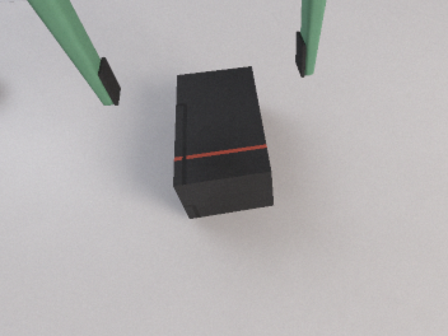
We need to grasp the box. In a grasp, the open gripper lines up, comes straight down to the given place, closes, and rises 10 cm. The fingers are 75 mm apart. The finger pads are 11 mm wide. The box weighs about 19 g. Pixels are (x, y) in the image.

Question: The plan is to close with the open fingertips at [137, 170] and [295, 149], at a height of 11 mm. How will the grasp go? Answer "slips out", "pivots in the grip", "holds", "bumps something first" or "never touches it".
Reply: holds
